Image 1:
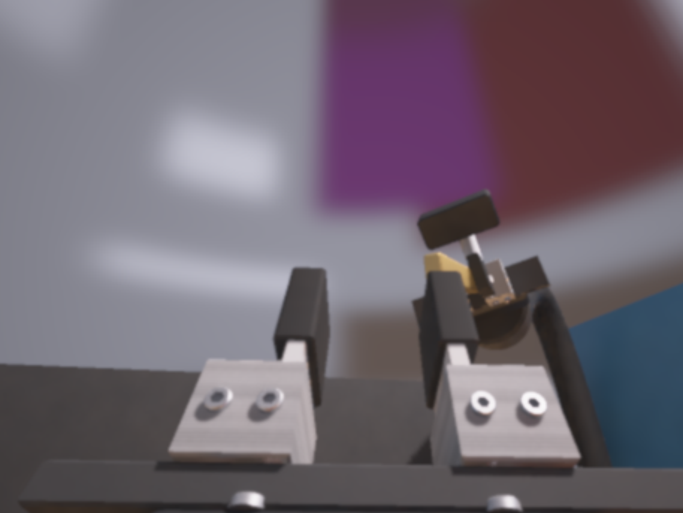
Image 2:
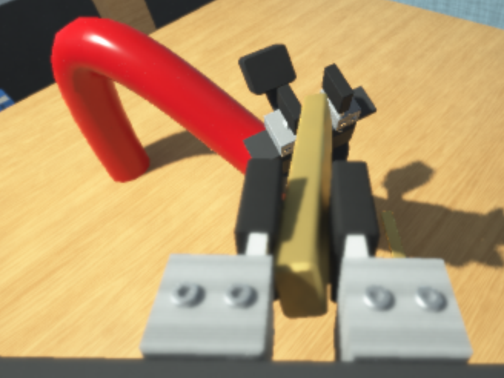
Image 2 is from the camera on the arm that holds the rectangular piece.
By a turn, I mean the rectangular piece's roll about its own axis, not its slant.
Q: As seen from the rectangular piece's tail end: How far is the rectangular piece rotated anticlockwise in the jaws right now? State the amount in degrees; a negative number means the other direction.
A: 12

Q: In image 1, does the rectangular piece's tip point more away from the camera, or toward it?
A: toward
